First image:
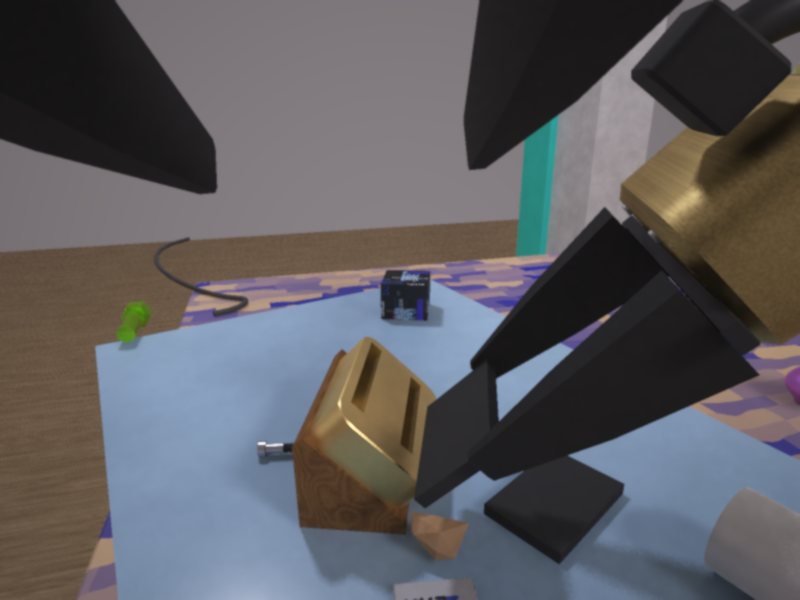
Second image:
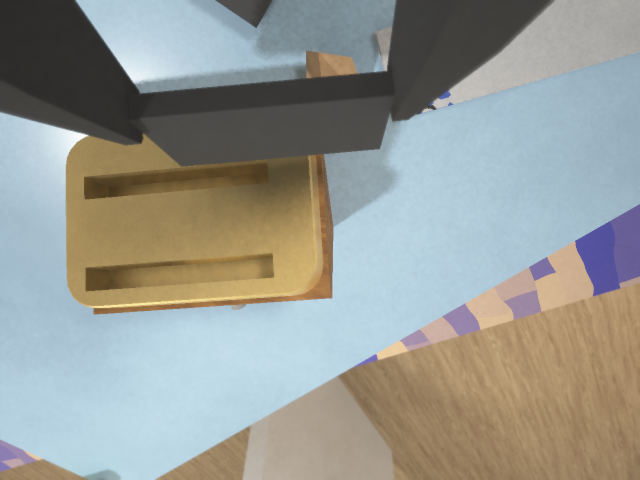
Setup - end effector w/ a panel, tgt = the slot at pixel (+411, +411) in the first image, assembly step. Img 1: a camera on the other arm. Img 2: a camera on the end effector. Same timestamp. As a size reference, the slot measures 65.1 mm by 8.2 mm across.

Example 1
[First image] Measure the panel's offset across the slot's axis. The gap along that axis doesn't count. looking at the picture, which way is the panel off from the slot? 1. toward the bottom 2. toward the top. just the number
1
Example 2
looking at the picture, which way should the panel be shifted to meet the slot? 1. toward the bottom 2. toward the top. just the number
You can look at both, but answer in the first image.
2
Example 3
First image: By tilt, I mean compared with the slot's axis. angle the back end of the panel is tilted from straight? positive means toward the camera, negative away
+4°
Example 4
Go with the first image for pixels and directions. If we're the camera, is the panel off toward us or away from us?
toward us
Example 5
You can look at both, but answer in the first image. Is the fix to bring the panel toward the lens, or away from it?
Away from the lens, 33.5 mm.
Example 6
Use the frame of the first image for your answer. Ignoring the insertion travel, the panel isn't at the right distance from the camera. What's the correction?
Move it farther from the camera.
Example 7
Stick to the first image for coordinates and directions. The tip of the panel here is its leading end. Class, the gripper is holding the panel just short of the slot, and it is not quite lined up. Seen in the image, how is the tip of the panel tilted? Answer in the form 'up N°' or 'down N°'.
up 2°
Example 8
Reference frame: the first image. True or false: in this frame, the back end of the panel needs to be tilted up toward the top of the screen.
True
